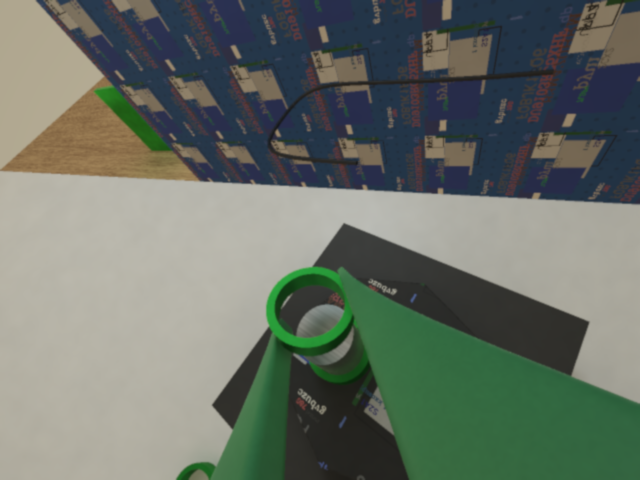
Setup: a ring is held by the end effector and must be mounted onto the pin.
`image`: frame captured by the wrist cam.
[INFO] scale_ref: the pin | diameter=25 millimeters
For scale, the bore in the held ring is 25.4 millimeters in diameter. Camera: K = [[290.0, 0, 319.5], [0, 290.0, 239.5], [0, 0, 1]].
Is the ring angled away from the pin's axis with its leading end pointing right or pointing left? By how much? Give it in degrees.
left, 11°

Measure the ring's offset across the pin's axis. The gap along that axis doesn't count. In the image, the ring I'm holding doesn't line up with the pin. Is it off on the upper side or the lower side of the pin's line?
upper

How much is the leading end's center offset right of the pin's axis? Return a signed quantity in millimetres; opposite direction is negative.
+0.6

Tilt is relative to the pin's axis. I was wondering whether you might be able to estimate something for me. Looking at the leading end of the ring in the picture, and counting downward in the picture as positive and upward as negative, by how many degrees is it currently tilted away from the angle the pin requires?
+7°

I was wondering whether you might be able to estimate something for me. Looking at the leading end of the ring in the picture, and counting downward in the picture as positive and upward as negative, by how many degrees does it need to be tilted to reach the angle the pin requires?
-7°

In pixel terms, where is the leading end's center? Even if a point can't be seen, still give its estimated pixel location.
(312,314)

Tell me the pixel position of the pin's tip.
(324,333)

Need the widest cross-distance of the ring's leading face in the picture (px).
84 px

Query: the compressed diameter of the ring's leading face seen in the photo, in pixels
76 px

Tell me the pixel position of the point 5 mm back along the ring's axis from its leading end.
(310,307)

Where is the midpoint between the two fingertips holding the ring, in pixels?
(314,300)

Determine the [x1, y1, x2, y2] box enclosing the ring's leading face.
[271, 278, 354, 356]

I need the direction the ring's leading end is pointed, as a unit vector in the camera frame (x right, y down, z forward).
[0.11, 0.65, 0.75]

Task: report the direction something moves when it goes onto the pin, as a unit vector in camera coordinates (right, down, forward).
[0.30, 0.53, 0.79]

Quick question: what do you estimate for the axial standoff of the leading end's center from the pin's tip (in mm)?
16.8 mm

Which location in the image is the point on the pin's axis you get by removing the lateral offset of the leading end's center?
(311,320)

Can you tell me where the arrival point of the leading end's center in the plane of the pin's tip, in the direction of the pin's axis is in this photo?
(325,327)

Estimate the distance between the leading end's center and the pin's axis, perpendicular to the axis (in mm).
2.5 mm
